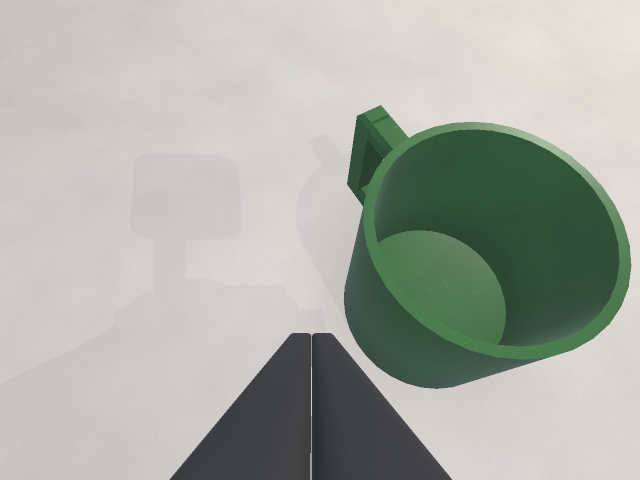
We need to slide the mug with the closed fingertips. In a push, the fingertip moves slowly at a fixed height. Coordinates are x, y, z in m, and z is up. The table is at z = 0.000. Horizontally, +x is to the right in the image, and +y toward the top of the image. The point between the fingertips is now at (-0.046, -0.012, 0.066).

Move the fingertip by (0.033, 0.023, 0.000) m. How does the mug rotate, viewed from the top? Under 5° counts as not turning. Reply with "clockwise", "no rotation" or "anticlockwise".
no rotation
